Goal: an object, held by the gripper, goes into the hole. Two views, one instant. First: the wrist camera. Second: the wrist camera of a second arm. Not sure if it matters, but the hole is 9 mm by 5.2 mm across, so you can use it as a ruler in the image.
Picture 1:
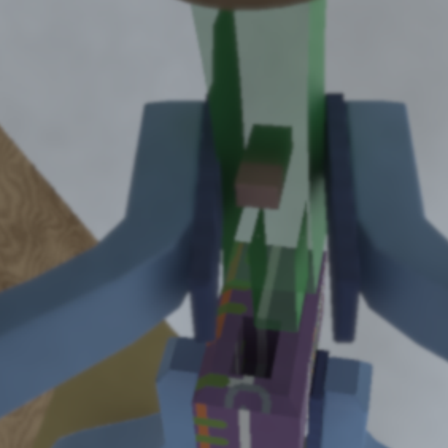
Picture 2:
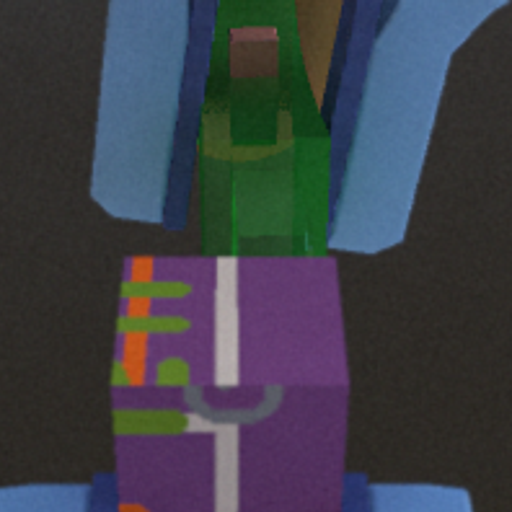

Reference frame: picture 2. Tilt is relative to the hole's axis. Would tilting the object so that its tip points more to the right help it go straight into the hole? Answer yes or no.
no
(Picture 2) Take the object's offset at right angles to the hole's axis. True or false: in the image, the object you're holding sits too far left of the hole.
False
